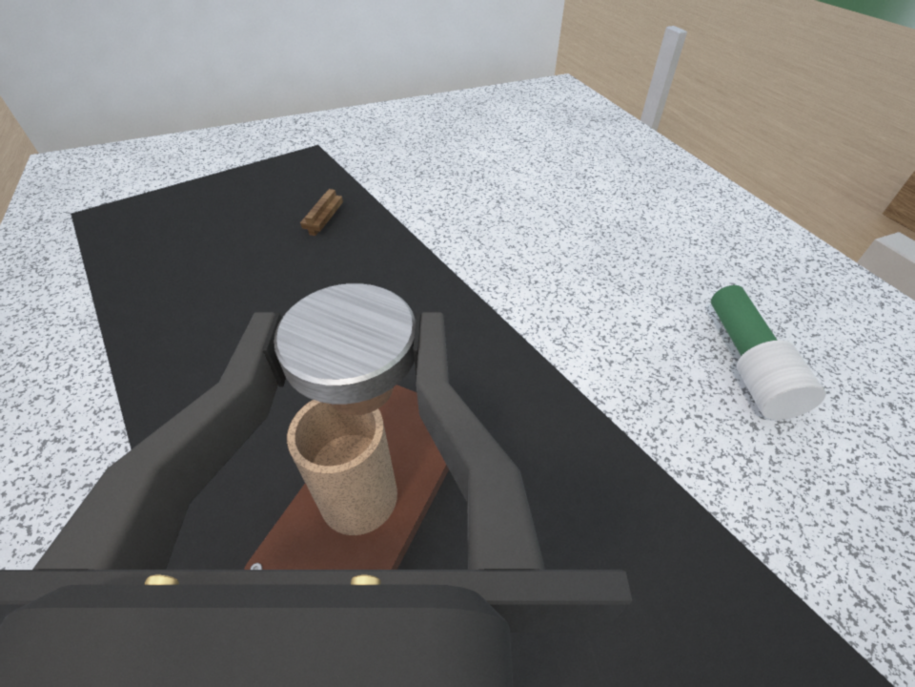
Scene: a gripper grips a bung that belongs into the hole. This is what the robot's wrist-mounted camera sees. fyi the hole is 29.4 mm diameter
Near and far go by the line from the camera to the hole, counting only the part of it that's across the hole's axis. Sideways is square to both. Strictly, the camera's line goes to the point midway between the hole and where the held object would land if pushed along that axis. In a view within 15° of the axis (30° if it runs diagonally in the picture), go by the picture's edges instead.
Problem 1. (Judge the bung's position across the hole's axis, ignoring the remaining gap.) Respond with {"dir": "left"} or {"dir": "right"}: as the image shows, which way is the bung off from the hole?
{"dir": "right"}
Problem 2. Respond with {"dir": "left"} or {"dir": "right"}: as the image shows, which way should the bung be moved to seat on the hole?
{"dir": "left"}
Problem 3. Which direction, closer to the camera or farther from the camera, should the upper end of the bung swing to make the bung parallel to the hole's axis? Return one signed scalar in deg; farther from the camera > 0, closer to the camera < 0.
0.0
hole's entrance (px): (335, 429)
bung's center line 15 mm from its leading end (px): (352, 357)
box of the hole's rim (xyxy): [294, 397, 375, 466]
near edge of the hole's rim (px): (344, 463)
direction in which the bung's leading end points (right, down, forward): [-0.01, 0.67, 0.74]
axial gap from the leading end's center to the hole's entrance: 23.9 mm
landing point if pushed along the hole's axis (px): (369, 426)
